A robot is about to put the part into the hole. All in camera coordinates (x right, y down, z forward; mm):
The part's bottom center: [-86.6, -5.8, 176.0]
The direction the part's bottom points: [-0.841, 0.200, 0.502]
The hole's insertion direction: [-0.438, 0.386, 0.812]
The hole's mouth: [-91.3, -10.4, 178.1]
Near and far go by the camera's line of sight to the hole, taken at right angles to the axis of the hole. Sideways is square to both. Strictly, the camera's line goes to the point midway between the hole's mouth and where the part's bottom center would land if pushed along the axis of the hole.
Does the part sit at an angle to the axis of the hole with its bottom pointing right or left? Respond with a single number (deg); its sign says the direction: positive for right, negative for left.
-30.7
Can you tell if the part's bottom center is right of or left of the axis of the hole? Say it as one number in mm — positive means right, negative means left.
4
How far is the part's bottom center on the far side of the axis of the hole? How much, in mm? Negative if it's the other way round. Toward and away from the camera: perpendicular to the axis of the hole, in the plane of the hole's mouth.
-6
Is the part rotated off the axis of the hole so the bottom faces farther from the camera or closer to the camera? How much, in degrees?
Farther, 7.1 deg
